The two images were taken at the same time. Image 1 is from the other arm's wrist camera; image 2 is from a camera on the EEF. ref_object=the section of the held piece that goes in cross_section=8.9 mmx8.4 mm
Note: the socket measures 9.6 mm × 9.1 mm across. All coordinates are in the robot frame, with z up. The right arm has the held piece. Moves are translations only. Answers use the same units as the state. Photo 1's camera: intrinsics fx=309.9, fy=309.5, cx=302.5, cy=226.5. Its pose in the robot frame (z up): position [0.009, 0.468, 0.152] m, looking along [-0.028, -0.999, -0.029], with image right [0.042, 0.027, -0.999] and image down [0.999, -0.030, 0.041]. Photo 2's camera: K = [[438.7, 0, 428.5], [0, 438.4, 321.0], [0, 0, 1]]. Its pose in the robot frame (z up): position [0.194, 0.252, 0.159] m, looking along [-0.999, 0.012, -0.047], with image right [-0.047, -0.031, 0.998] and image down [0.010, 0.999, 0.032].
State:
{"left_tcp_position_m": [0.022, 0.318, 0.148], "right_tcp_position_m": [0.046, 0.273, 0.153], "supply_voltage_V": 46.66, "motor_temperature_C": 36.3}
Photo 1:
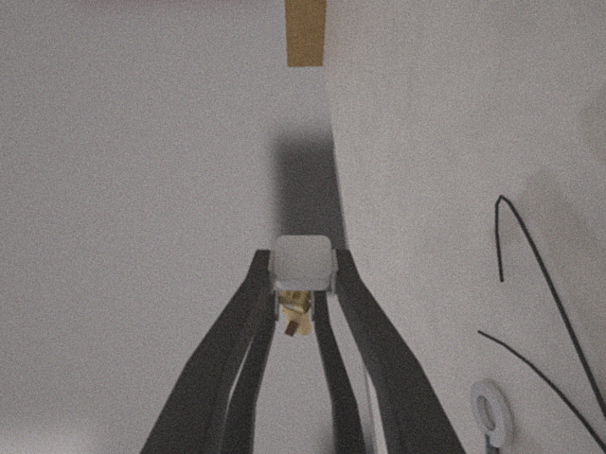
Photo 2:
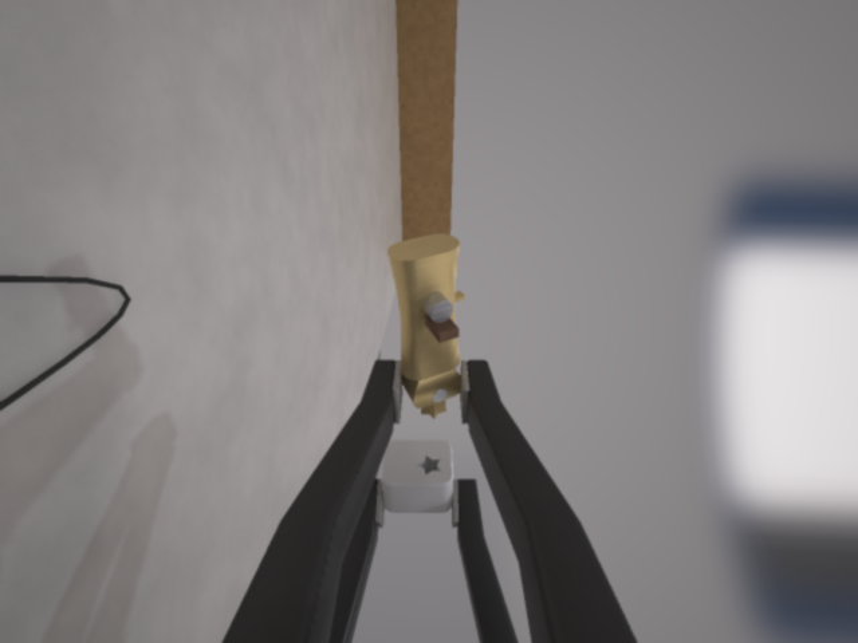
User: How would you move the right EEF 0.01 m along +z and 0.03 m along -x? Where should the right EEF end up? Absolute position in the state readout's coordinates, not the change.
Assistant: [0.016, 0.273, 0.163]

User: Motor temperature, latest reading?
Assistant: 36.3 C

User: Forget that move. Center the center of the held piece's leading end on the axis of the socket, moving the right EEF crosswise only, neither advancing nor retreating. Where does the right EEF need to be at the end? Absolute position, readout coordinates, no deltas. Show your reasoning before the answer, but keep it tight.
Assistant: Now at [0.046, 0.273, 0.153]
Move by [0.002, 0.001, -0.001]
x: 0.046 + 0.002 = 0.048
y: 0.273 + 0.001 = 0.274
z: 0.153 - 0.001 = 0.152
=> [0.048, 0.274, 0.152]
